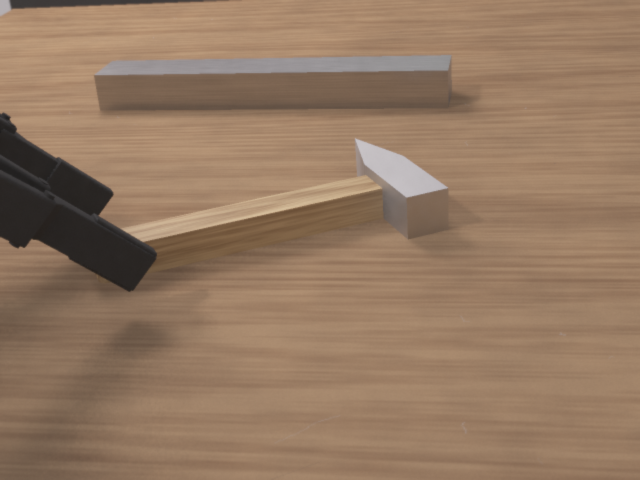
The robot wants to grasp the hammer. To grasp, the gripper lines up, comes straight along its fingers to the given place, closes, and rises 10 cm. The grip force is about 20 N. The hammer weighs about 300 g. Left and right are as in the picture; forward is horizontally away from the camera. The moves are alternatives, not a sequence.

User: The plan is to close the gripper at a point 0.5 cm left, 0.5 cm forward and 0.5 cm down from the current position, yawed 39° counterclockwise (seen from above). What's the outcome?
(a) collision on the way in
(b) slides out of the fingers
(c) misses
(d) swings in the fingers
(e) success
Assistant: b

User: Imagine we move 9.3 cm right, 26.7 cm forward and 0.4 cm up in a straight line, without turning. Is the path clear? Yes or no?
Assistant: No

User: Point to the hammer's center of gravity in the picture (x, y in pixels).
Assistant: (381, 192)

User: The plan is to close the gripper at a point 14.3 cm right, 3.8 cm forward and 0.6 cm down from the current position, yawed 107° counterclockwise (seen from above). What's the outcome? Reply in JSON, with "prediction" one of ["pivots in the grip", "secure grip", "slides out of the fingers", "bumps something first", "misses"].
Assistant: {"prediction": "secure grip"}

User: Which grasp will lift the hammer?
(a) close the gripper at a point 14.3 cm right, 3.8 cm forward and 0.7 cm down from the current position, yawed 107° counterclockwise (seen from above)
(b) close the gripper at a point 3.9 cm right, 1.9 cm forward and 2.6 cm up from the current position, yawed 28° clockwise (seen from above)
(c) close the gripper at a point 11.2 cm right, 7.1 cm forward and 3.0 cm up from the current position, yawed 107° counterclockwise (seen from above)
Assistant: (a)

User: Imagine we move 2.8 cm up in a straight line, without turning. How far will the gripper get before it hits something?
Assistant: All the way

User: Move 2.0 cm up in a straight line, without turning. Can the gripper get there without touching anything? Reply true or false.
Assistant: true
